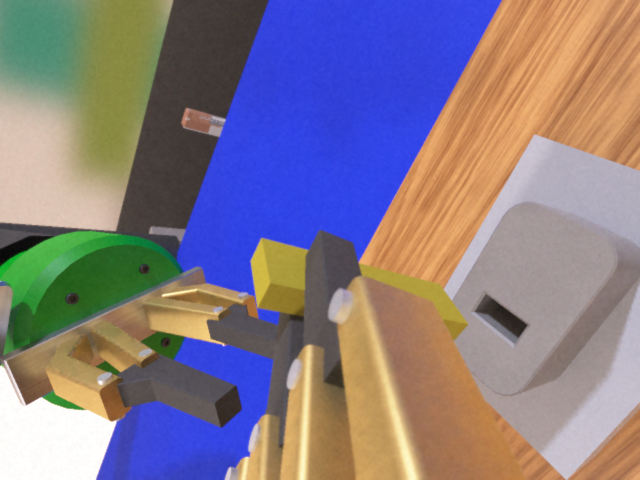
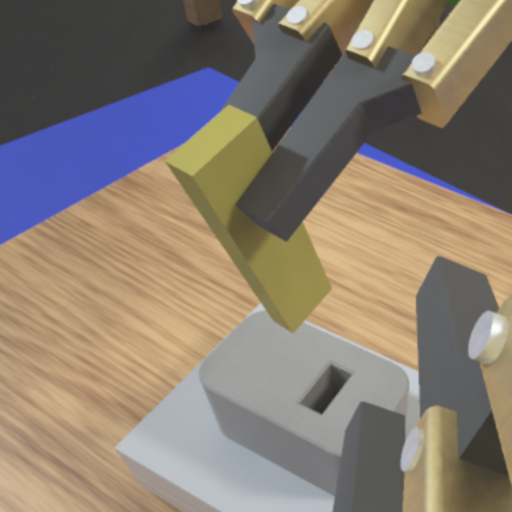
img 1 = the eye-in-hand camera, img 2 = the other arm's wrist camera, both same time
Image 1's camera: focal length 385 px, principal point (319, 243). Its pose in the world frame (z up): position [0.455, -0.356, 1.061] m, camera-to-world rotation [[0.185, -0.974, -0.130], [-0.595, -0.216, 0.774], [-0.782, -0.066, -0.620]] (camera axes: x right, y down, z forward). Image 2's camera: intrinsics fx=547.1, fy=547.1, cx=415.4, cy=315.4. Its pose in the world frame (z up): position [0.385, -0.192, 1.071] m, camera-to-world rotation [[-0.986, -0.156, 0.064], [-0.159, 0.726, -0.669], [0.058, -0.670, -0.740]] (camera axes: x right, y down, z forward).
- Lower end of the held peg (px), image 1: (446, 312)
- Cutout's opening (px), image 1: (498, 318)
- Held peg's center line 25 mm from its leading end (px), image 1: (380, 297)
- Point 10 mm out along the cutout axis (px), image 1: (484, 319)
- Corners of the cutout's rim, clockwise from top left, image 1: (484, 293), (526, 325), (513, 344), (473, 312)
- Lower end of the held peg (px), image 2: (303, 304)
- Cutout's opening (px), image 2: (326, 386)
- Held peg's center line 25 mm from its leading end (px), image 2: (274, 252)
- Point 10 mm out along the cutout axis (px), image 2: (324, 368)
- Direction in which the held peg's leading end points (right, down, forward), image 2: [0.11, 0.49, 0.86]
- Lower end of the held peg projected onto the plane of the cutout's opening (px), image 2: (313, 381)
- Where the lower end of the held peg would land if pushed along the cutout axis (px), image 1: (505, 307)

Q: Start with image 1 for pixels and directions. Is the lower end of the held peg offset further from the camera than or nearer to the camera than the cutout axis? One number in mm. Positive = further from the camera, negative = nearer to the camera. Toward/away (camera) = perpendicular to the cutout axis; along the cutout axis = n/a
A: -3

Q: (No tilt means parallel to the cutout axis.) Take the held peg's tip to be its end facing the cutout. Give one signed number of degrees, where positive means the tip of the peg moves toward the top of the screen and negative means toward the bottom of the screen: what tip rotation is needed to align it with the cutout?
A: 12

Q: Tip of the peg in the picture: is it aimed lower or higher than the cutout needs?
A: lower

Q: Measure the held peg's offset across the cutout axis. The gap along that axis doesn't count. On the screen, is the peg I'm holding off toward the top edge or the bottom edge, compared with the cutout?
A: top

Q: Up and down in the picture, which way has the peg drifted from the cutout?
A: Up

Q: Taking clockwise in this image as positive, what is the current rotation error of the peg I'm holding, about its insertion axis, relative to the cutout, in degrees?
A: +8°

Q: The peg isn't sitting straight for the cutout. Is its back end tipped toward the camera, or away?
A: Away

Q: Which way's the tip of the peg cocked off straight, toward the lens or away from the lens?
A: Toward
